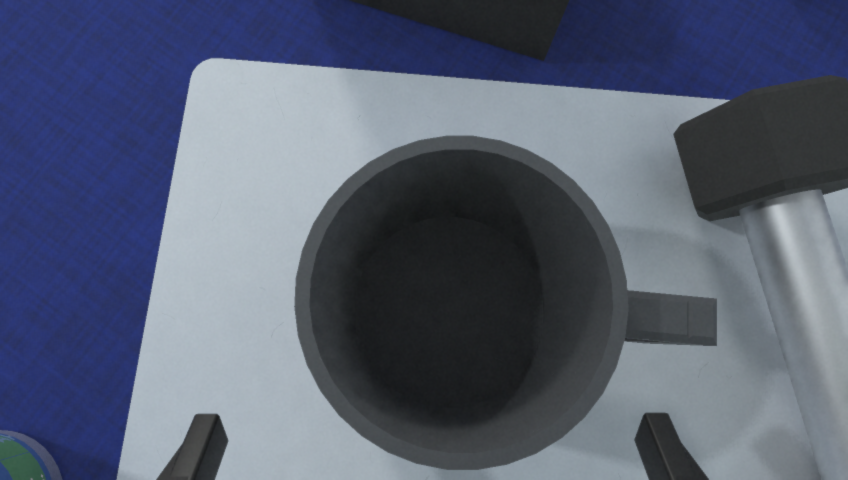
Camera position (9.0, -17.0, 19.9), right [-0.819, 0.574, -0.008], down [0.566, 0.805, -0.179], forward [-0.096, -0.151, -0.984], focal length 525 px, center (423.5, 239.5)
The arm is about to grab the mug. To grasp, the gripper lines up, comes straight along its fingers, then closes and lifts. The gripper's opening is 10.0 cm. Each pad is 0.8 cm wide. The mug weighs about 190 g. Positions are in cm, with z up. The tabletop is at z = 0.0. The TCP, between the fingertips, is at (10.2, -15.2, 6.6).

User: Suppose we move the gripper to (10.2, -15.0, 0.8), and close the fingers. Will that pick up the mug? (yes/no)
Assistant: no

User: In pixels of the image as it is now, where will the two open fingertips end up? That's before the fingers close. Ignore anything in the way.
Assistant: (289, 404) and (575, 403)

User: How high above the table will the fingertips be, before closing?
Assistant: 0.8 cm

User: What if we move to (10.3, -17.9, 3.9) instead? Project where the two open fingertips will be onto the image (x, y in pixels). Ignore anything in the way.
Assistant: (207, 336) and (540, 335)

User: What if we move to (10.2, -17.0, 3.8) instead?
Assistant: (228, 358) and (562, 357)

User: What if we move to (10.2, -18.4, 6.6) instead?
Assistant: (159, 318) and (556, 316)

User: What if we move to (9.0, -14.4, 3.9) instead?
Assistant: (309, 411) and (652, 411)
